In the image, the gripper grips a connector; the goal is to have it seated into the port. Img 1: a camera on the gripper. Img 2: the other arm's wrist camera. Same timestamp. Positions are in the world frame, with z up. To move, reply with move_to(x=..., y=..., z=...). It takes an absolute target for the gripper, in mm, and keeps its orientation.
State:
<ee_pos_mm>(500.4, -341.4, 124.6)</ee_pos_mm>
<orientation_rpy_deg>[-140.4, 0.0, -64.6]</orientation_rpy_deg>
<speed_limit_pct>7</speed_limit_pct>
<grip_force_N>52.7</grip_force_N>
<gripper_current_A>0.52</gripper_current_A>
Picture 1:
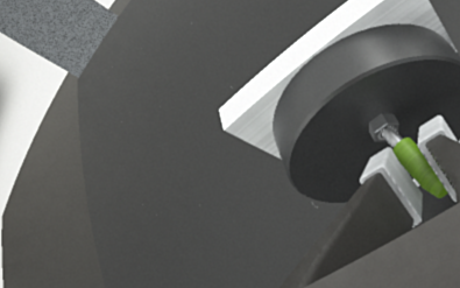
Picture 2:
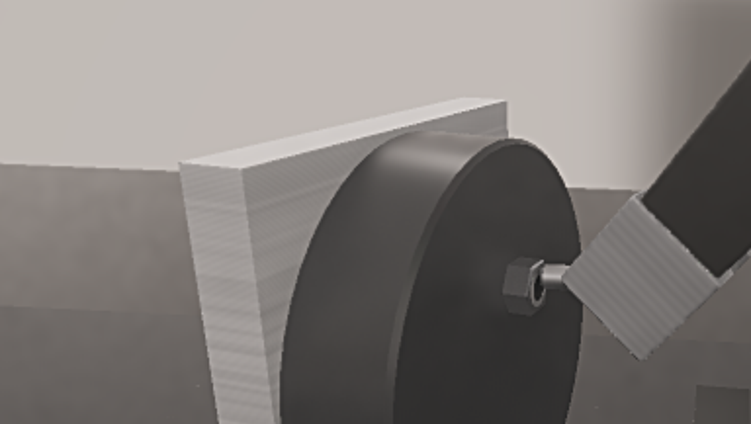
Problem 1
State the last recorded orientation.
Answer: [-140.4, 0.0, -64.6]
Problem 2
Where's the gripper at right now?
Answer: (500.4, -341.4, 124.6)
